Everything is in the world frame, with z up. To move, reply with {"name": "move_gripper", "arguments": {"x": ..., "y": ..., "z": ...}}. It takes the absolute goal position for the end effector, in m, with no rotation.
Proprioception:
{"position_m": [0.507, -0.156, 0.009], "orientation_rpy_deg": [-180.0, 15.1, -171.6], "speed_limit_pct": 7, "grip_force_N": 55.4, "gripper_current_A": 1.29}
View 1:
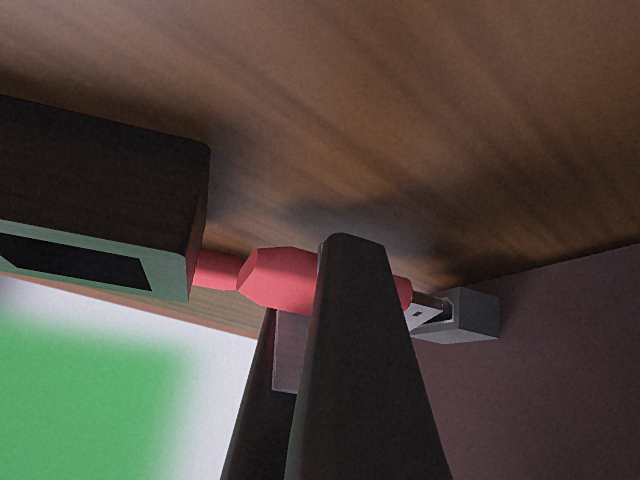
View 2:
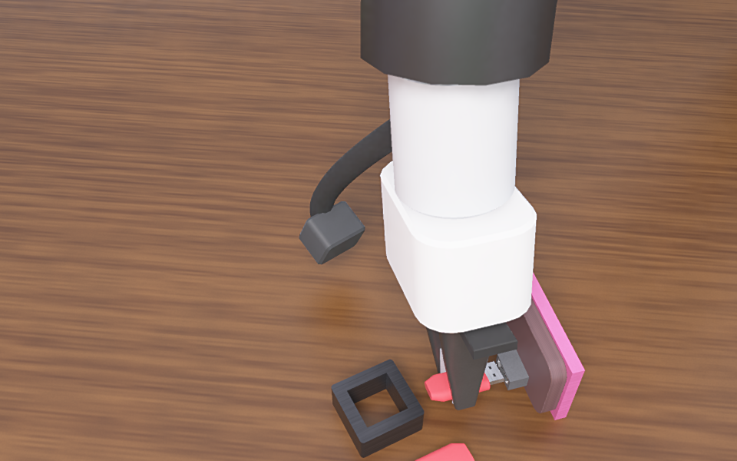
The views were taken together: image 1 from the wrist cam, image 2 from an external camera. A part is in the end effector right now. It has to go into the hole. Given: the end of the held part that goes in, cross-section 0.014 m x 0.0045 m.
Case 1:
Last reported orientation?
[-180.0, 15.1, -171.6]
